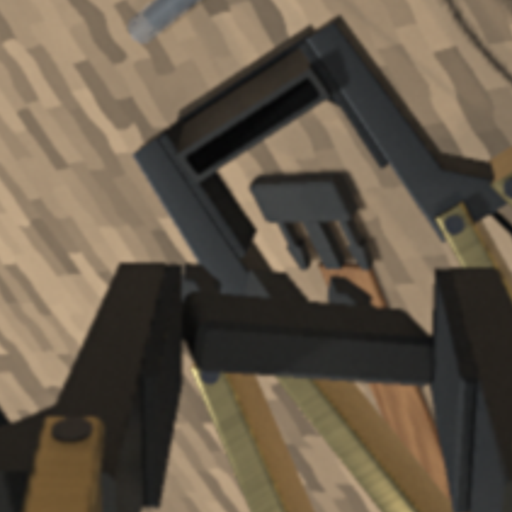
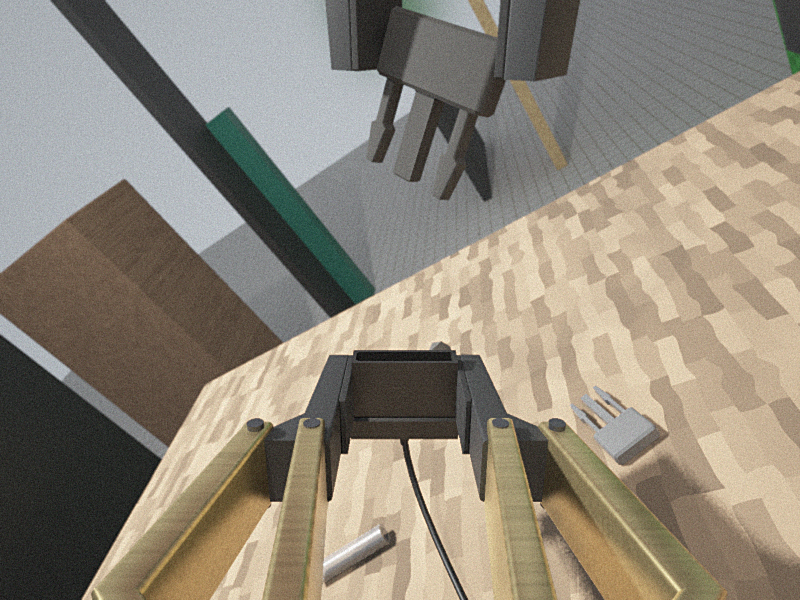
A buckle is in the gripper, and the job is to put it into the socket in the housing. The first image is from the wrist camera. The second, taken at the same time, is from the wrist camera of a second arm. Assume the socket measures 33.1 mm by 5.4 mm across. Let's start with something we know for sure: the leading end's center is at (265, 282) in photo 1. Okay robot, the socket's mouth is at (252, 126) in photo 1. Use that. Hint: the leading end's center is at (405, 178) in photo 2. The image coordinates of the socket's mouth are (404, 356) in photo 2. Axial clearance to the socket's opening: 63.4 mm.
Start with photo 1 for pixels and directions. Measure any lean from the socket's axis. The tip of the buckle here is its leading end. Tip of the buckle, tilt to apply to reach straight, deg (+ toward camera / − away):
10°
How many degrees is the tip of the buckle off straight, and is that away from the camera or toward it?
10°, away from the camera
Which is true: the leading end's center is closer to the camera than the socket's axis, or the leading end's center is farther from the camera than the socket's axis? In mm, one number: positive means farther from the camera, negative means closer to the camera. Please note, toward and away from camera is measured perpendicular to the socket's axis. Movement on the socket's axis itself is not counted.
6.6
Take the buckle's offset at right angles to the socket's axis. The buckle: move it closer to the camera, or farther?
Closer
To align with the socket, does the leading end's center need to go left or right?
Left
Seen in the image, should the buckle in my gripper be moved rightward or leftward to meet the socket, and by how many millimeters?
Leftward, 5.4 mm
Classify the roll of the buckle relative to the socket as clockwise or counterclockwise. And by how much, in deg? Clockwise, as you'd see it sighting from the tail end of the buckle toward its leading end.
Clockwise, 44°
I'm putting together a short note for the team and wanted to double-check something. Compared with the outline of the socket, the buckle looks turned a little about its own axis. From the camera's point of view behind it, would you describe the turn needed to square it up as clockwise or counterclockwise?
Counterclockwise
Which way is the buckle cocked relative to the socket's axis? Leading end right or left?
Left
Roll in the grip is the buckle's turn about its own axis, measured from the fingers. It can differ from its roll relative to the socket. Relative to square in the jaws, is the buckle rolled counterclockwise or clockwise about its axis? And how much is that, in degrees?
Clockwise, 8°
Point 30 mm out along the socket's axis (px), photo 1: (246, 175)
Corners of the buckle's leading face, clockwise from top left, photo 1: (184, 262), (347, 276), (343, 301), (180, 287)
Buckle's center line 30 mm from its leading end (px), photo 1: (307, 337)
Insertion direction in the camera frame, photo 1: [0.01, -0.28, 0.96]
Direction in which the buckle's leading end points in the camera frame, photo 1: [-0.22, -0.13, 0.97]
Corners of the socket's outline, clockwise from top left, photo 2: (356, 351), (452, 351), (454, 360), (355, 360)
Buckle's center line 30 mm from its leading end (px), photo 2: (440, 61)
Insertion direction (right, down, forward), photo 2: [0.00, 0.88, 0.47]
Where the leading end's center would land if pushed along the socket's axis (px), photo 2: (404, 371)
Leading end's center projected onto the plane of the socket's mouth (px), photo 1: (274, 157)
